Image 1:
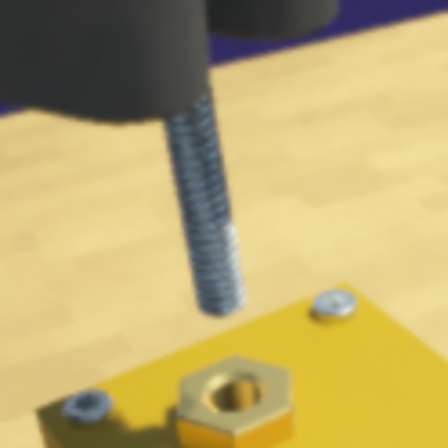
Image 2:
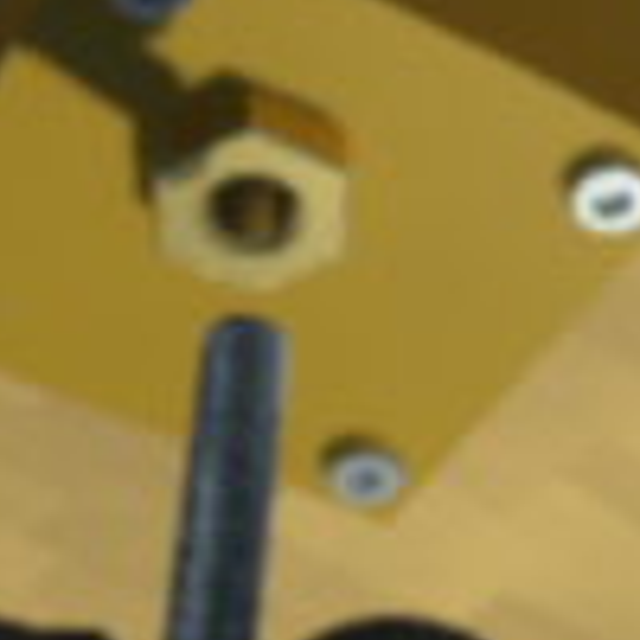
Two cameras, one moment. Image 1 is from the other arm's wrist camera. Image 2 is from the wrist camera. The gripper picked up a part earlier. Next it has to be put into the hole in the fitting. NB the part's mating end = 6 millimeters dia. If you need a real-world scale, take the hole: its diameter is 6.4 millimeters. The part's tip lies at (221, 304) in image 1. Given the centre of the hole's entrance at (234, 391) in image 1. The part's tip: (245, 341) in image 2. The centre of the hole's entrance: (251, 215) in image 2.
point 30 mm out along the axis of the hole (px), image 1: (205, 176)
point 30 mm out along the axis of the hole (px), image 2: (239, 528)
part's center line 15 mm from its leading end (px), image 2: (226, 506)
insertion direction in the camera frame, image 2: [0.04, -0.81, 0.58]
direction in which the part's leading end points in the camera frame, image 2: [0.10, -0.81, 0.58]
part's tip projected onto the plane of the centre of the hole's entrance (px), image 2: (250, 214)
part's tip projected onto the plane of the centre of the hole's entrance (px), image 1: (233, 391)
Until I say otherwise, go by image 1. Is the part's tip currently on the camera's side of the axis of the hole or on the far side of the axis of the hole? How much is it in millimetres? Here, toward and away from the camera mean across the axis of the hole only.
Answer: 0.1 mm to the camera's side
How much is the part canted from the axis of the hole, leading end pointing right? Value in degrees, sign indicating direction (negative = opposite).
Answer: 2
